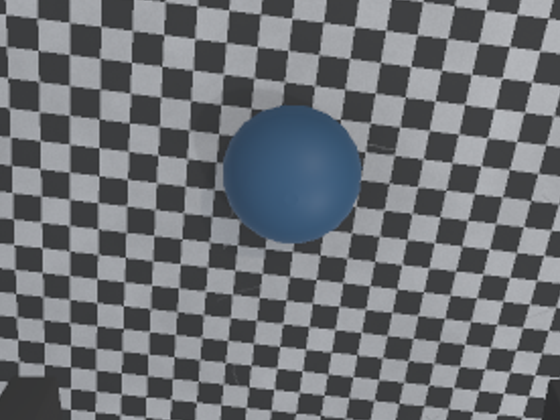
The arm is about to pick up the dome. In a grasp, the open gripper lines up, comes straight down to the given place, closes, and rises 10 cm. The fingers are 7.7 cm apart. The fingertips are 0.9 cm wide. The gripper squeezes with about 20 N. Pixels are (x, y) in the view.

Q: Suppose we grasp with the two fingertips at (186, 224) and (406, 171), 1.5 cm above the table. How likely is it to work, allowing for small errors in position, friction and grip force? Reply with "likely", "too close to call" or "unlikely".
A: too close to call
